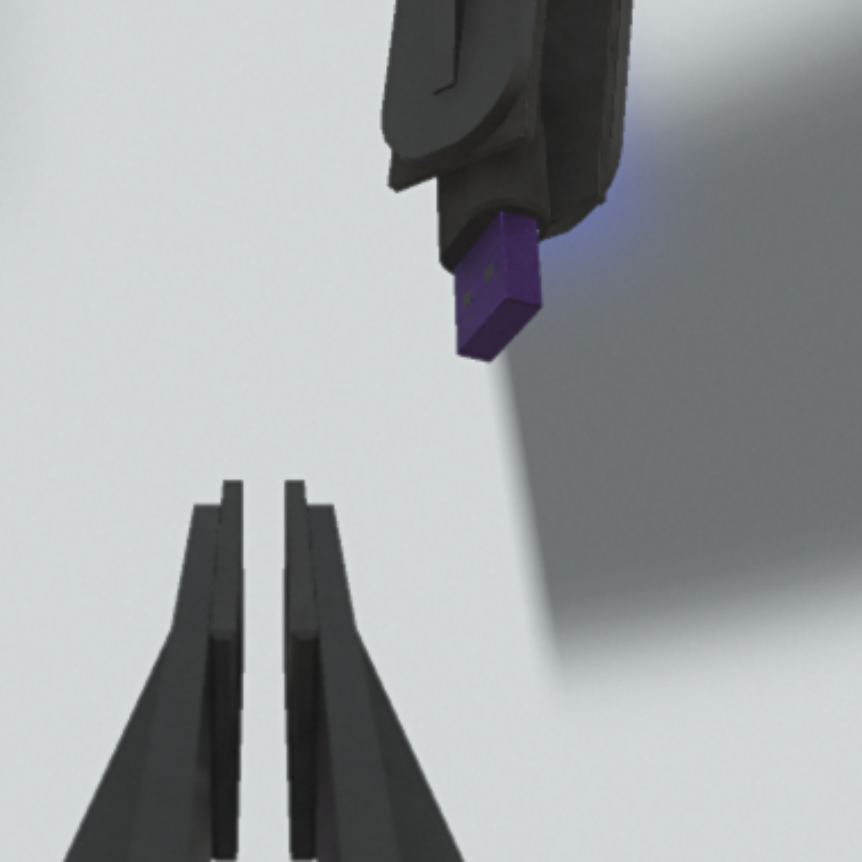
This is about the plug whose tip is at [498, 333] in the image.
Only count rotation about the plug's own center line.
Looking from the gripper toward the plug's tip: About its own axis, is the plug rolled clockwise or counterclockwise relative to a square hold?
clockwise

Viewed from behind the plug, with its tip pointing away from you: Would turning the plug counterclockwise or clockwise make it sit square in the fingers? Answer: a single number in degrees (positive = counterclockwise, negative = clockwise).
+26
